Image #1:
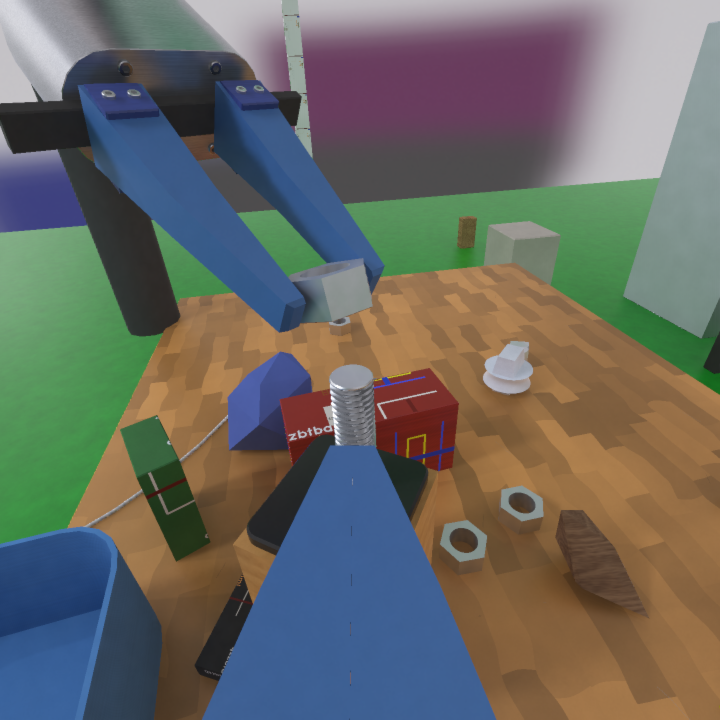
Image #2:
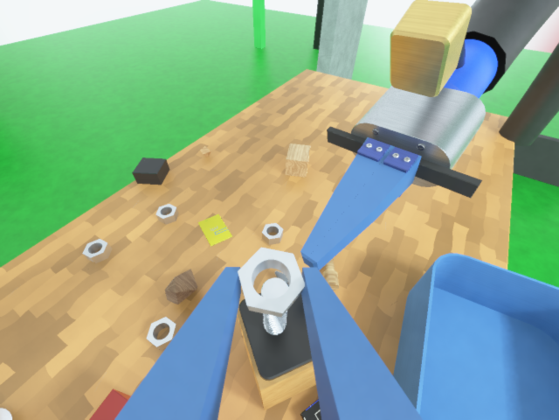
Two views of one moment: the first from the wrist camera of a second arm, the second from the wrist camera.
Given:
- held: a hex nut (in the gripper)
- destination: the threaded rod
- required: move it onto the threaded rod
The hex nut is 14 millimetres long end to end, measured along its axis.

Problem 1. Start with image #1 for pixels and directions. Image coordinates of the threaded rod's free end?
[351, 375]
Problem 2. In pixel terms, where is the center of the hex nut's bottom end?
[334, 309]
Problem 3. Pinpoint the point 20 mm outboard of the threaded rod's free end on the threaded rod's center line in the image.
[347, 324]
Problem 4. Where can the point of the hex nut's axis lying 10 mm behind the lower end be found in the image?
[327, 280]
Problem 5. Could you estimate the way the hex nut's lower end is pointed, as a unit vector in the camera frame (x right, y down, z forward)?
[0.22, 0.91, 0.36]
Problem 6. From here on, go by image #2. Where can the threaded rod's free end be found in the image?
[275, 289]
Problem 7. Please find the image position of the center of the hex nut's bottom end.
[271, 285]
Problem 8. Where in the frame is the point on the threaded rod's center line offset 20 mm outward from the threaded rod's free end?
[275, 271]
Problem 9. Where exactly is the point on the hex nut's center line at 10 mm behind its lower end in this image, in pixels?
[271, 280]
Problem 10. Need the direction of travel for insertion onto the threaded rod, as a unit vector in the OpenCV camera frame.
[-0.01, 0.67, 0.74]
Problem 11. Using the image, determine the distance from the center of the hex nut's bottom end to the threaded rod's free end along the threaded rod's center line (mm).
21.8 mm
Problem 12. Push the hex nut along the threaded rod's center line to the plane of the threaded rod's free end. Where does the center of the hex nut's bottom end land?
[271, 304]
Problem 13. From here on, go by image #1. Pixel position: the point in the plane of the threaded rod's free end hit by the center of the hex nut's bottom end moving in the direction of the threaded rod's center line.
[339, 364]
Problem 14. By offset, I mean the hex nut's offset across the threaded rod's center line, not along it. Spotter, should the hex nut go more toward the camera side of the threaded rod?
Yes
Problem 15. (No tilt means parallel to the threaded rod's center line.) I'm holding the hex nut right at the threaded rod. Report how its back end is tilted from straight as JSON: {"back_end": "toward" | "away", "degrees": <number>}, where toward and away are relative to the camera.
{"back_end": "away", "degrees": 11}
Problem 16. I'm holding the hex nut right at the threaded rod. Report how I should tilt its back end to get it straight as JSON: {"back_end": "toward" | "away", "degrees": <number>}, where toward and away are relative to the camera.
{"back_end": "toward", "degrees": 11}
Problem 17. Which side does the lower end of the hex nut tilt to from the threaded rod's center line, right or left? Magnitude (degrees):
Right, 9°
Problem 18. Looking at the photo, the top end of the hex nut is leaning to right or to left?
left
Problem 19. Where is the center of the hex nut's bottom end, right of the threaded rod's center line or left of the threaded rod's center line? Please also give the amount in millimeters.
Left, 3.8 mm
